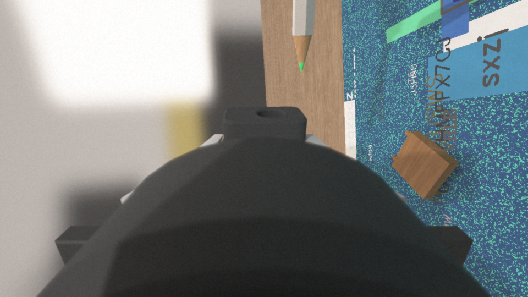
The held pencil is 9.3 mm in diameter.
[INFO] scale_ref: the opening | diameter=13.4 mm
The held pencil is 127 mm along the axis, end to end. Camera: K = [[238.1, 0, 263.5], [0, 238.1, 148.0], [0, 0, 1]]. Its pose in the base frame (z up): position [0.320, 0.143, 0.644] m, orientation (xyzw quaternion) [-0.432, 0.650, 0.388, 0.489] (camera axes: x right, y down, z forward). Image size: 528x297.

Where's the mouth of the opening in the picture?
(270, 112)
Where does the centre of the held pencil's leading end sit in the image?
(301, 70)
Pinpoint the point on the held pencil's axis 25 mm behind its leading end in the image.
(303, 7)
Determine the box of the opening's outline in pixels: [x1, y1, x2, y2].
[257, 108, 284, 116]
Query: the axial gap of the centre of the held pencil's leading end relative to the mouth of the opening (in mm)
20 mm
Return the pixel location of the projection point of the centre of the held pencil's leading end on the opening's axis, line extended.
(271, 70)
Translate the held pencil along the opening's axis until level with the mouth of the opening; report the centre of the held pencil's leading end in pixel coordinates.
(298, 113)
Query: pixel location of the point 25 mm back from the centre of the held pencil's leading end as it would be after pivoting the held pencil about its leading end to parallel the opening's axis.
(306, 7)
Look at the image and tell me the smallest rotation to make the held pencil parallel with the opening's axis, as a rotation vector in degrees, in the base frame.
[2, 2, 2]
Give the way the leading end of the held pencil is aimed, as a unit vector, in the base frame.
[-0.69, 0.72, -0.07]
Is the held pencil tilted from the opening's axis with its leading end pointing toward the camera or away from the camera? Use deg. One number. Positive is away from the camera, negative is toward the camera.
2.5
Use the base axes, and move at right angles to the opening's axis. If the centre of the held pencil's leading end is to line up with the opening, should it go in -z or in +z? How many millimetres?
+z, 13 mm
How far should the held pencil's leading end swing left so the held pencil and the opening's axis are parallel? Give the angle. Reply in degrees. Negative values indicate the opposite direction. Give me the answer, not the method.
2.3
